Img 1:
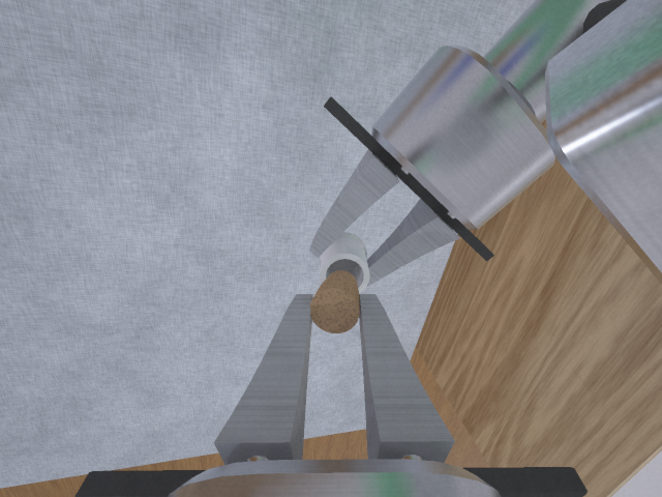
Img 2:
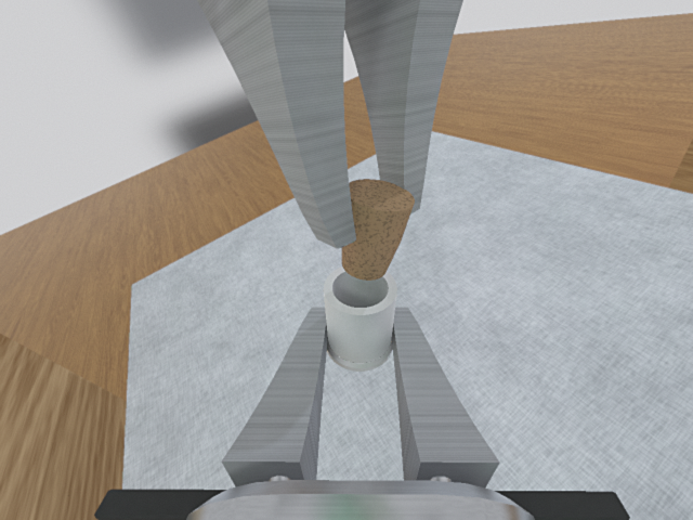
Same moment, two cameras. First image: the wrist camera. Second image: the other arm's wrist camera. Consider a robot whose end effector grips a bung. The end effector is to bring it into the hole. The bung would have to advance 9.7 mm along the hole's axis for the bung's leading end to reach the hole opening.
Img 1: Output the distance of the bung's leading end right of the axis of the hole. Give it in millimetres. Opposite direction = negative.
-1.9
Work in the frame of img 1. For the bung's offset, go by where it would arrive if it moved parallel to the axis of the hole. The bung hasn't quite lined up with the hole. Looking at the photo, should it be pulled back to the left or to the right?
It should be pulled back to the right.
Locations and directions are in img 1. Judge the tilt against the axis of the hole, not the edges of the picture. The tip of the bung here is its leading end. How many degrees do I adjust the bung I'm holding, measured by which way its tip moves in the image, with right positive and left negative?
-7°
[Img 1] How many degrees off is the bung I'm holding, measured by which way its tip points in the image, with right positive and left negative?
7°
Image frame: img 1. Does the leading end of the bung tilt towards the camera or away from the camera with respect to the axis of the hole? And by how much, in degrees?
Away, 5 deg
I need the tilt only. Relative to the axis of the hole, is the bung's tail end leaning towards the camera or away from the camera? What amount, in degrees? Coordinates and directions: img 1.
Towards, 5 deg
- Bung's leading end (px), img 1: [341, 284]
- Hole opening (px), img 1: [344, 276]
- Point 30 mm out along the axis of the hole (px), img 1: [346, 305]
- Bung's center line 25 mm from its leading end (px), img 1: [335, 307]
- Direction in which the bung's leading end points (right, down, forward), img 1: [0.12, -0.28, 0.95]
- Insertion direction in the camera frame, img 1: [-0.01, -0.36, 0.93]
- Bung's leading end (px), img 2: [364, 265]
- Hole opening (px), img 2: [360, 286]
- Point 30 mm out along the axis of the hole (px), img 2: [361, 218]
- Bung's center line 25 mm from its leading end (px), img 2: [377, 203]
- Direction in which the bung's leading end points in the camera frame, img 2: [-0.15, 0.79, 0.60]
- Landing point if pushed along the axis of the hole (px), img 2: [363, 284]
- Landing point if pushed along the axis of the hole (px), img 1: [341, 276]
